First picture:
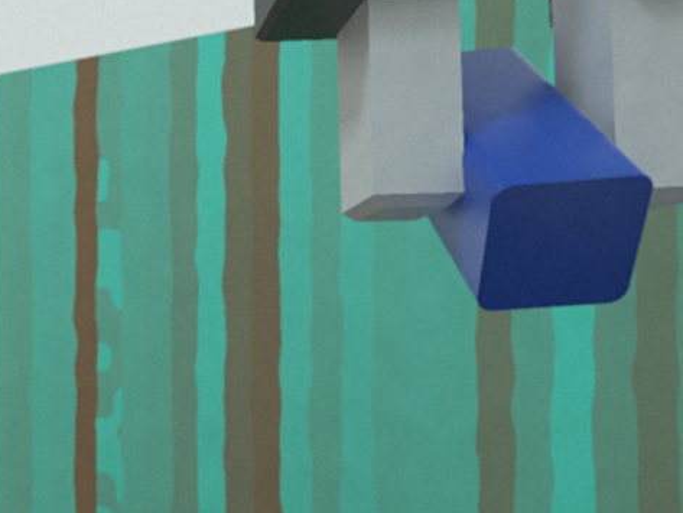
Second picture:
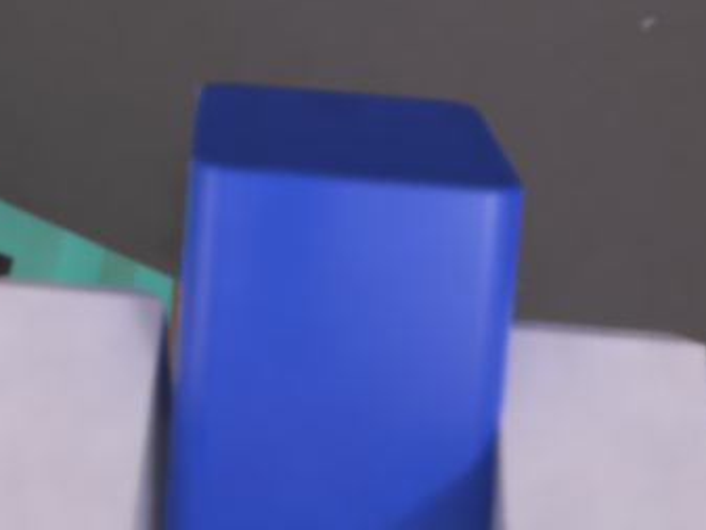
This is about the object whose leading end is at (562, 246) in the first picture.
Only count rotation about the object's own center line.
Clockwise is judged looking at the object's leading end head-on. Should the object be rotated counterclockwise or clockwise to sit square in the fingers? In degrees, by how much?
5° clockwise
